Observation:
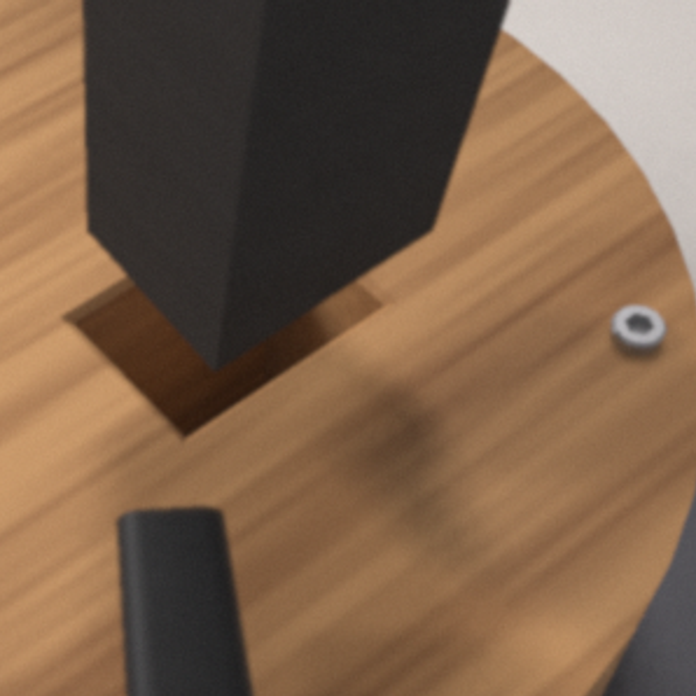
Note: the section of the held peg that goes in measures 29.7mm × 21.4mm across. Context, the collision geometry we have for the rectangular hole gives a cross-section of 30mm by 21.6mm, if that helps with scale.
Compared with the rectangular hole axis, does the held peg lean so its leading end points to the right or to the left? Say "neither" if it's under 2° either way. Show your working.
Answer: Leading end at (261, 230)
20 mm back along its center line: (284, 93)
If it were straight, that would be at (264, 77)
The difference has a component of 19.7 px to the right
At about 10.88 px/mm, that's 19.7 / 10.88 = 1.8 mm
Its rear end leans asin(1.8 / 20) = 5° that way, so its leading end points to the left
=> left

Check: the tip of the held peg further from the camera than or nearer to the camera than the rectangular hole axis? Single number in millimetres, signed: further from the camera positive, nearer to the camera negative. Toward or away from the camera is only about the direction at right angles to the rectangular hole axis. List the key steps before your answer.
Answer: Leading end at (261, 230), rectangular hole at (228, 309)
Gap along the axis ≈ 17.7 mm
Pushed straight in, it lands at (260, 339)
Its miss has a component of 30.5 px nearer to the camera
Scale that way ≈ 6.67 px/mm
Offset = 30.5 / 6.67 = 4.6 mm
=> -4.6
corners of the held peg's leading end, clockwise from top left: (86, 230), (303, 103), (433, 230), (215, 372)
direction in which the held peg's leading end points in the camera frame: [-0.07, 0.42, 0.91]
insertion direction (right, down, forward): [0.02, 0.51, 0.86]
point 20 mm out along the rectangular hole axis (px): (227, 183)
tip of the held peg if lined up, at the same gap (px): (227, 199)
